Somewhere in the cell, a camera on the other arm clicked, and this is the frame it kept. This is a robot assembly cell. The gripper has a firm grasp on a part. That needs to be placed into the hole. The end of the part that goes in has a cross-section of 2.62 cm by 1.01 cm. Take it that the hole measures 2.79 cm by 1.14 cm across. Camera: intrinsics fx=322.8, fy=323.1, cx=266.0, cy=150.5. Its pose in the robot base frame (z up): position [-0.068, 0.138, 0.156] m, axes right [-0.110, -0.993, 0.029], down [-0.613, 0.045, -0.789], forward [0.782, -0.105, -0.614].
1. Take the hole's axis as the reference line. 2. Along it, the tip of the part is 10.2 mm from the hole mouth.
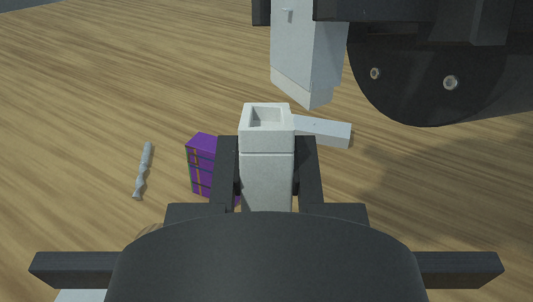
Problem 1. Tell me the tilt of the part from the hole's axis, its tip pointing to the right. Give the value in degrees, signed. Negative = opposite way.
-1

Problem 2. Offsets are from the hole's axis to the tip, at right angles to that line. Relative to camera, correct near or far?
Far

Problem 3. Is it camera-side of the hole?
Yes.

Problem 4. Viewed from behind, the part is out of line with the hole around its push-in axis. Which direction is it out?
Counterclockwise

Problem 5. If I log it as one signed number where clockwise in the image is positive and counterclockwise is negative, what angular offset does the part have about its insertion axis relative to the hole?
-26°

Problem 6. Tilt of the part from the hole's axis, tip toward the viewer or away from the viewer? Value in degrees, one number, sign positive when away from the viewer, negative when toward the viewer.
10

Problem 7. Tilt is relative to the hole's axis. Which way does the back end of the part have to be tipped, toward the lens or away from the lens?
Away from the lens

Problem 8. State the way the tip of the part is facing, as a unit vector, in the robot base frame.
[-0.08, -0.01, -1.00]

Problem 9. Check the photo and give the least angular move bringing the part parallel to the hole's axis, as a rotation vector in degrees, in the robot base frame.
[0, 10, 0]

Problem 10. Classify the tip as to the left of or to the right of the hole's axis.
Right

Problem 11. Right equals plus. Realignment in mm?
-12 mm

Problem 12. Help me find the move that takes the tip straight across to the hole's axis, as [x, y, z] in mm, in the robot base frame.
[10.0, 10.5, -2.6]

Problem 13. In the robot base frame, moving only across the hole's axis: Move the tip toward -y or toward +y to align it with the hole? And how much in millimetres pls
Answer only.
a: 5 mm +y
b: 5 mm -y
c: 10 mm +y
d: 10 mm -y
c
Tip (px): (301, 93)
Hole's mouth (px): (266, 114)
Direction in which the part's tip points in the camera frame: [-0.01, 0.83, 0.55]
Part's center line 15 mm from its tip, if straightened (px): (302, 46)
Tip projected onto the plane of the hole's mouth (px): (299, 122)
